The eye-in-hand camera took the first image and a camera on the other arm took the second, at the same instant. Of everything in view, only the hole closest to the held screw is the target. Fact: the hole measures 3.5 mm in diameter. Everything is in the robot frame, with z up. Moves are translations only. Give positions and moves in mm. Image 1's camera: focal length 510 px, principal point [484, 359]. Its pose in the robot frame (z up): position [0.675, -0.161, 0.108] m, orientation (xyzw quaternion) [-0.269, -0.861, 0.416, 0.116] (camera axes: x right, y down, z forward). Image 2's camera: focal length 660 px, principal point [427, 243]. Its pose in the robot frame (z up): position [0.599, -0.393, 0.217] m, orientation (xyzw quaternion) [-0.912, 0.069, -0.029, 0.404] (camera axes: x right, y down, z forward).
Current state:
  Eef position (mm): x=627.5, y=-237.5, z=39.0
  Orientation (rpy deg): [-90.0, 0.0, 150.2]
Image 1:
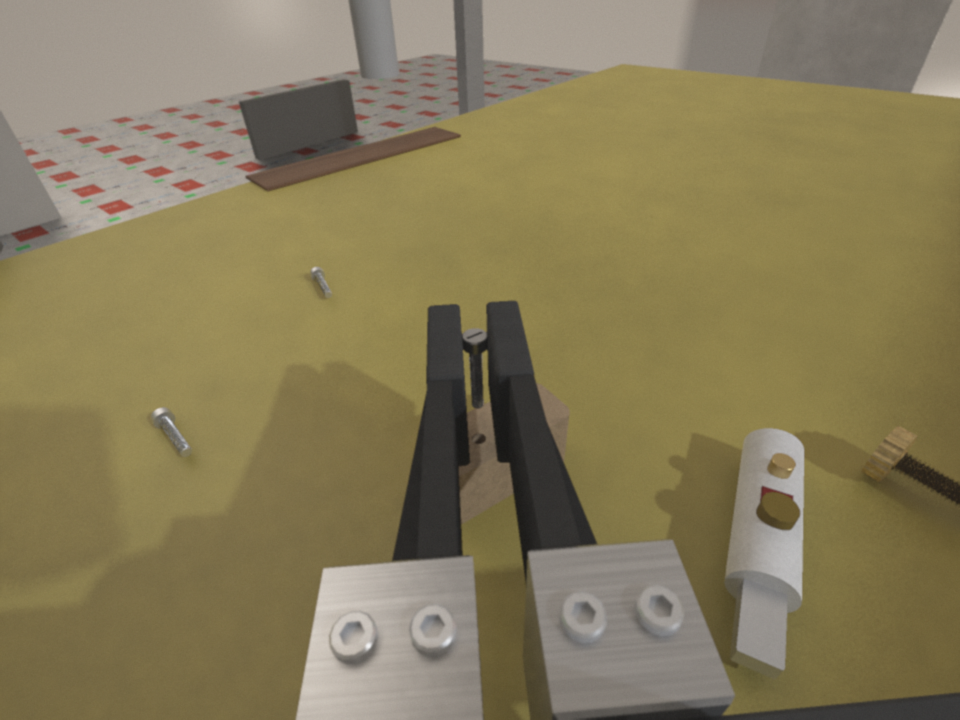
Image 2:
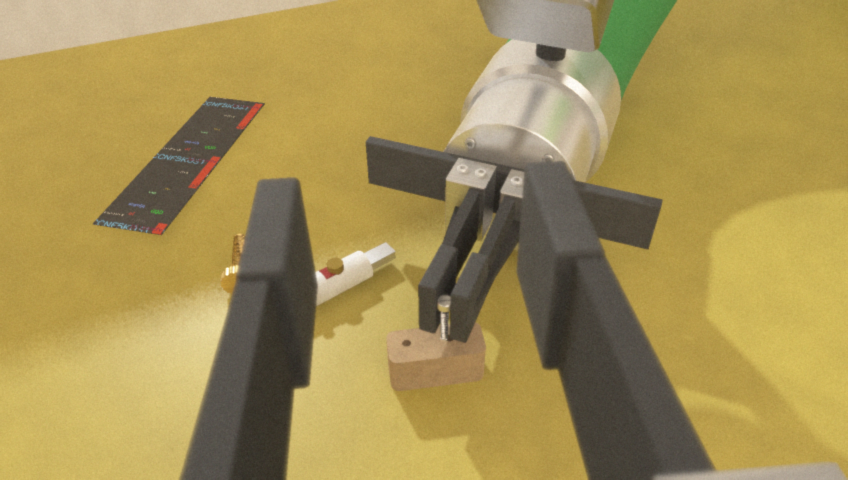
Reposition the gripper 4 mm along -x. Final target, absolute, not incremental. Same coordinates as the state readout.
x=623.5, y=-237.5, z=39.0
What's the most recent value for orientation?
[-90.0, 0.0, 150.2]
